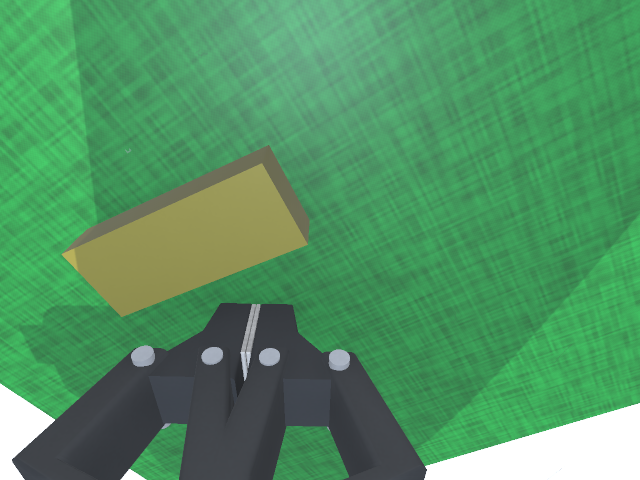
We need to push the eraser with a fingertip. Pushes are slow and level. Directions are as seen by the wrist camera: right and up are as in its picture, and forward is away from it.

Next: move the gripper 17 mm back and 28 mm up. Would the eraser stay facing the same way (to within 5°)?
No.

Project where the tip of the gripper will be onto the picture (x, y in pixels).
(246, 223)

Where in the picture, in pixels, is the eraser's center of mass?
(190, 236)

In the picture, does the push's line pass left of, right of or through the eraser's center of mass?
Right of it

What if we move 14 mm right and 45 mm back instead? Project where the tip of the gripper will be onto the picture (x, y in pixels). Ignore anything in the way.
(304, 387)
